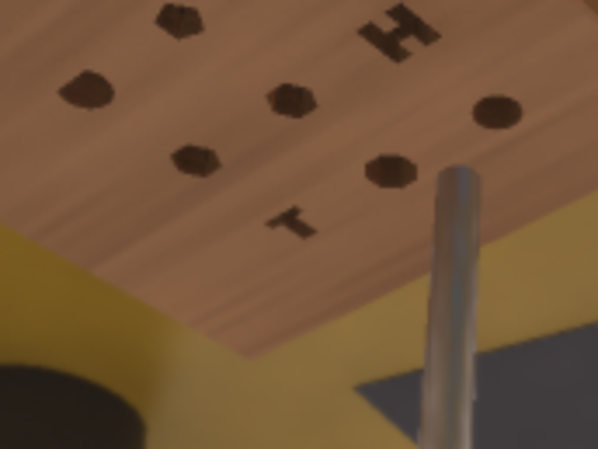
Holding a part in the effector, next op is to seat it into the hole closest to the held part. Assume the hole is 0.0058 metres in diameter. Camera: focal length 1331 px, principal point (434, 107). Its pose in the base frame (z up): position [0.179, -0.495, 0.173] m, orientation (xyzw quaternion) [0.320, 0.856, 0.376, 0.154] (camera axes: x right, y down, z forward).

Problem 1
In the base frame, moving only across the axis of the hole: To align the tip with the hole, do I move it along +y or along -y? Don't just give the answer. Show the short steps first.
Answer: Move right ≈ 4.1 mm, along [-0.76, 0.65, 0.00]
Move to the far side ≈ 3.3 mm, along [0.65, 0.76, 0.00]
y: 4.1 × 0.65 + 3.3 × 0.76 = 5.2 mm
Answer: +y

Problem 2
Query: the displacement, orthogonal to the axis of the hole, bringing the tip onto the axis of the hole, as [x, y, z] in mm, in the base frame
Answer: [-1.0, 5.2, 0.0]

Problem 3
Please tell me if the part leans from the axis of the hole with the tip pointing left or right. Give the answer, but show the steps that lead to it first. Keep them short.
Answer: Tip at (459, 180)
20 mm back along its center line: (450, 339)
If it were straight, that would be at (456, 345)
The difference has a component of 6.0 px left
At about 10.58 px/mm, that's 6.0 / 10.58 = 0.6 mm
Its tail end leans asin(0.6 / 20) = 2° that way, so its tip points right
Answer: right

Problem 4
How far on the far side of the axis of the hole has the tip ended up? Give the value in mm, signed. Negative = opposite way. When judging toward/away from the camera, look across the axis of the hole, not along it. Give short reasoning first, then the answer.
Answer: Tip at (459, 180), hole at (497, 112)
Gap along the axis ≈ 12.4 mm
Pushed straight in, it lands at (460, 92)
Its miss has a component of 19.9 px to the near side
Scale that way ≈ 6.01 px/mm
Offset = 19.9 / 6.01 = 3.3 mm
Answer: -3.3
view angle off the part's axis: 49°
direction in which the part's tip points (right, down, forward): [0.05, -0.71, 0.70]
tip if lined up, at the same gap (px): (498, 200)
